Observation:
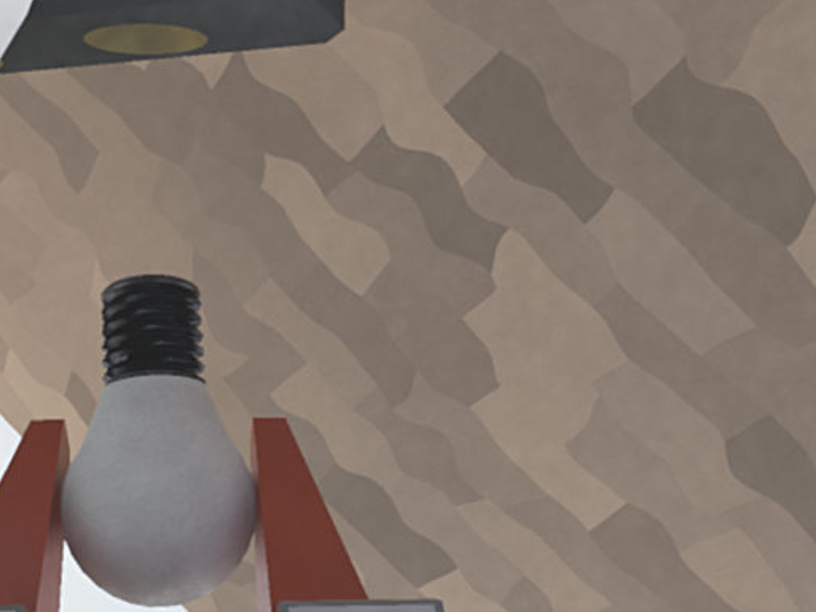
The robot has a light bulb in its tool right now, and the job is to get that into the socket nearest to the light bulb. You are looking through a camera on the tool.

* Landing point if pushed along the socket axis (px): x=146, y=48
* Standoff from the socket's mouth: 31.6 mm
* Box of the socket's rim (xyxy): [84, 24, 207, 54]
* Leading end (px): x=150, y=292
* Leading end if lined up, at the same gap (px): x=150, y=293
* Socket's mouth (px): x=146, y=40
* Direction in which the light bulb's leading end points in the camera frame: [-0.05, -0.97, 0.24]
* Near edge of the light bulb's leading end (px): x=150, y=272
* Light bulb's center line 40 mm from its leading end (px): x=162, y=588

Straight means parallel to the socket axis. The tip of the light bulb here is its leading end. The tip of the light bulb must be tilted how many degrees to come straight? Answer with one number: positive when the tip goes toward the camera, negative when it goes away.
+24°

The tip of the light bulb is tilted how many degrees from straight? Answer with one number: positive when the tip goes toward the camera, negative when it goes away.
-24°

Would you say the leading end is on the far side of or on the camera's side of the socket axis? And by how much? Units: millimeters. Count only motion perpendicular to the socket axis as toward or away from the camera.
Far side, 4.4 mm

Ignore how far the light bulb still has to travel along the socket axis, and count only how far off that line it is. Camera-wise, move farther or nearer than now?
Nearer

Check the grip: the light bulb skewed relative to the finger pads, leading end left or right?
Left

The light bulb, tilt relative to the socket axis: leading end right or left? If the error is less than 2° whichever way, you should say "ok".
ok
